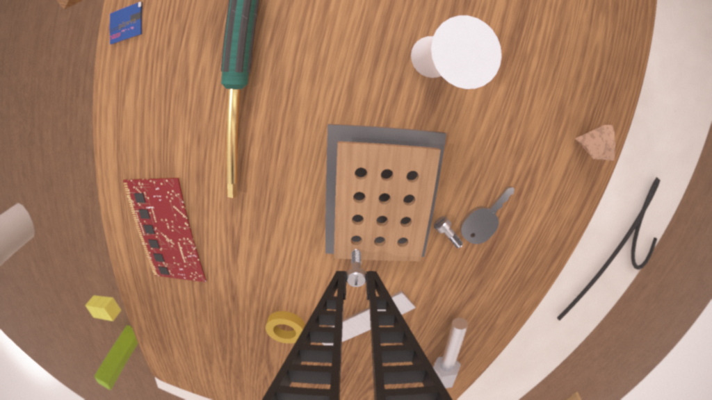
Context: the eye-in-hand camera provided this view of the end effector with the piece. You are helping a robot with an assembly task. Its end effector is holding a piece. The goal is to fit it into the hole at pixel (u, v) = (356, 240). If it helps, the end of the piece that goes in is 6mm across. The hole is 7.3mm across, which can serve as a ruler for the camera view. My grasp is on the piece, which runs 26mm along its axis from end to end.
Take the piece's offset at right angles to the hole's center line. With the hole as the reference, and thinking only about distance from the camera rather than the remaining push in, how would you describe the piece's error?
Further from the camera than the target

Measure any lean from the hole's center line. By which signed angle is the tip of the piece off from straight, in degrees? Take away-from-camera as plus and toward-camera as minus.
-3°

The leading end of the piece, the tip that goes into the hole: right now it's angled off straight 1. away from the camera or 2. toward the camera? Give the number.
2
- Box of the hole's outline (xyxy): [350, 235, 362, 245]
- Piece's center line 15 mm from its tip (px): (356, 268)
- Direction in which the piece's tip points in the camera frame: [0.00, -0.47, 0.88]
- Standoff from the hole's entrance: 0.3 mm
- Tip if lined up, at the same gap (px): (356, 240)
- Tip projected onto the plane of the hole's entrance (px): (356, 252)
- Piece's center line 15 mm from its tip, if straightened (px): (356, 267)
